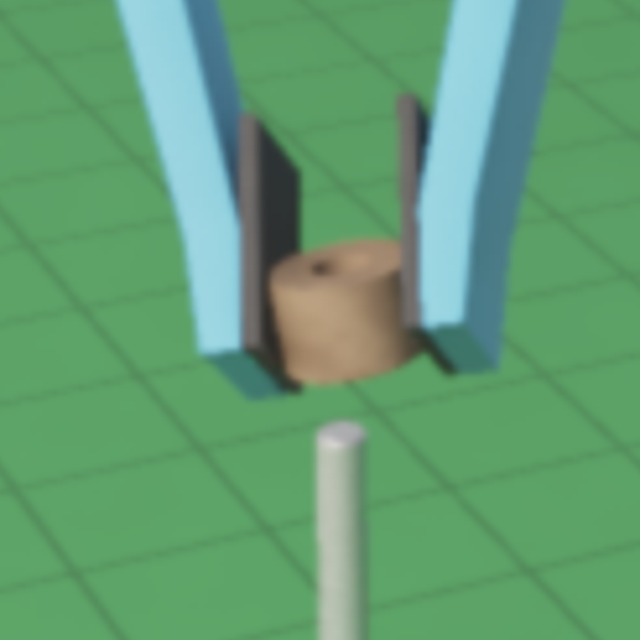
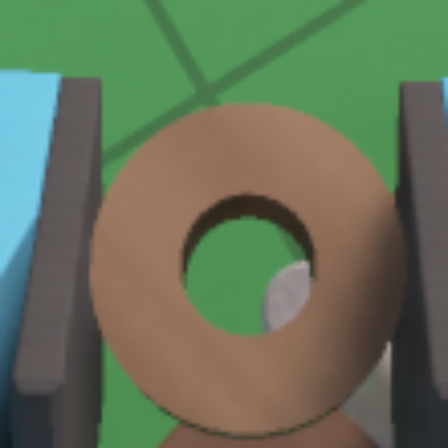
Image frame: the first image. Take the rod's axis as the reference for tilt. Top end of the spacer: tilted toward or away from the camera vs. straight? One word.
away
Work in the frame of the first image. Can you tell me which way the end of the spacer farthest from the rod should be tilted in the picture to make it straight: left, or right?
Right
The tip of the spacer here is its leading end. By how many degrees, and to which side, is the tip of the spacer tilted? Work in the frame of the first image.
9° to the right
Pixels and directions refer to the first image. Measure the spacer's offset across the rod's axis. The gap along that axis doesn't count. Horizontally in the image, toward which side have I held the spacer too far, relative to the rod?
The right.
